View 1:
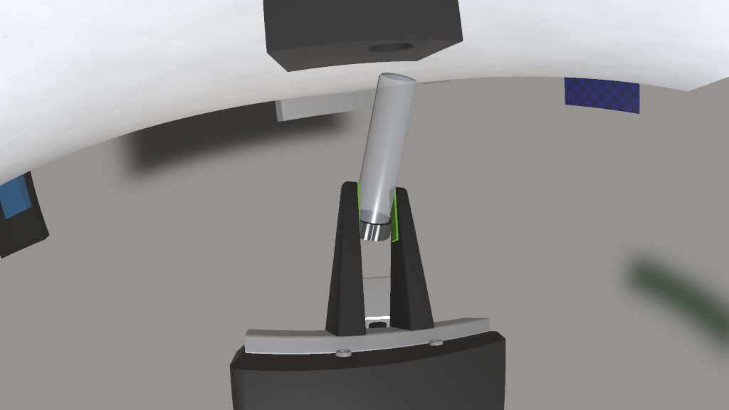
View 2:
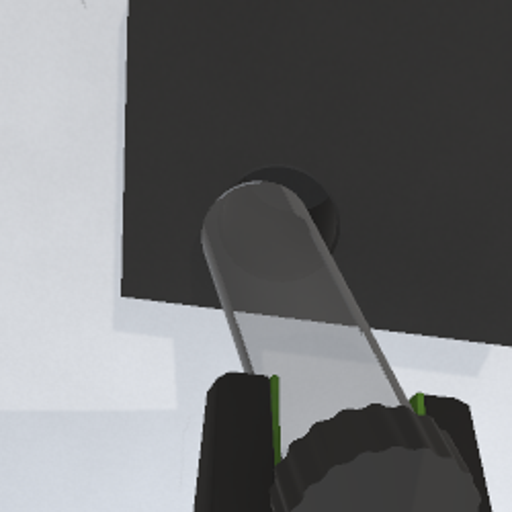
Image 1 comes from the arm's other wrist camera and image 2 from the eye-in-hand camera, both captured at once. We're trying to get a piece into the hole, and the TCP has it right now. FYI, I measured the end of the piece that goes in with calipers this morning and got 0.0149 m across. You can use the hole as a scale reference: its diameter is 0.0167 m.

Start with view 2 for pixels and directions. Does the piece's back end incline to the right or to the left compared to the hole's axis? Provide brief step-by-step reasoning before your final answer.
Tip at (255, 230)
50 mm back along its center line: (345, 442)
If it were straight, that would be at (205, 418)
The difference has a component of 143.2 px to the right
At about 10.13 px/mm, that's 143.2 / 10.13 = 14.1 mm
Its back end leans asin(14.1 / 50) = 16° that way, so its tip points to the left
Final answer: right

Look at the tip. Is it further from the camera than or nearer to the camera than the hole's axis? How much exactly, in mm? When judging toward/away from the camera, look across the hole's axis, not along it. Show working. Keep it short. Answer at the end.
View 2: tip at (255, 230), hole at (278, 224)
View 1: tip at (398, 77), hole at (390, 47)
Let g be the gap along the axis, d the offset away from view 2's camera, and s the offset to the right in view 2
s ≈ -3.0 mm
In view 2 it looks 1.5 mm out along the axis: 0.36 g + 0.93 d + 0.02 s = 1.5
In view 1 it looks 11.9 mm out along the axis: 0.98 g - 0.18 d - 0.07 s = 11.9
Solving: g = 11.4 mm, d = -2.7 mm
Final answer: 2.7 mm nearer
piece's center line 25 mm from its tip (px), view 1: (386, 139)
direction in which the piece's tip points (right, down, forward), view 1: [0.18, -0.94, -0.27]
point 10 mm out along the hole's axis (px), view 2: (272, 251)
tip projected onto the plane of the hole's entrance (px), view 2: (263, 201)
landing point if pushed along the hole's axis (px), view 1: (395, 49)
